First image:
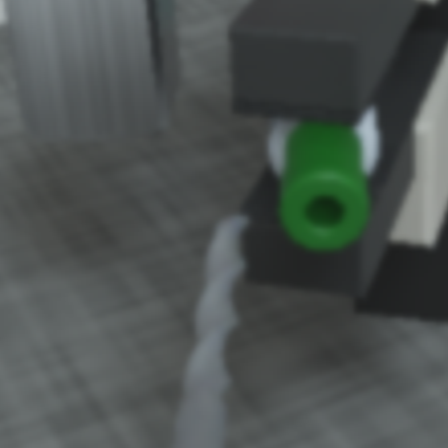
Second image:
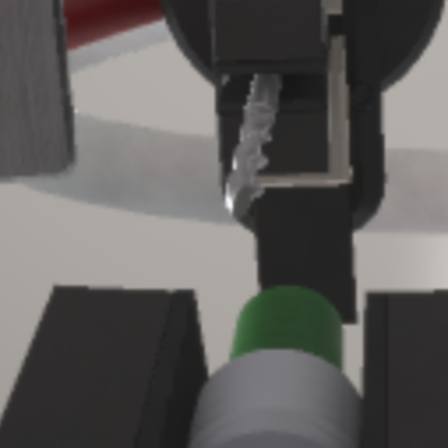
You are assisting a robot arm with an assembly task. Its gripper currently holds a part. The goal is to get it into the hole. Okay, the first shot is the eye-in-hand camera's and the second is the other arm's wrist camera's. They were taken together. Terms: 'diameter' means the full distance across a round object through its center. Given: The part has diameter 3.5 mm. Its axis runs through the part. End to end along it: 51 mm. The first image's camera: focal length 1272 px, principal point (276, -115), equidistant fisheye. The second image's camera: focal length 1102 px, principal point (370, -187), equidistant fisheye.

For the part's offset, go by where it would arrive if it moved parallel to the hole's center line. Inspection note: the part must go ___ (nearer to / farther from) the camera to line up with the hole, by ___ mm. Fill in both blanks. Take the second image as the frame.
Farther from, 7 mm
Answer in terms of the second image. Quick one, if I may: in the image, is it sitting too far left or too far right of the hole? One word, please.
left
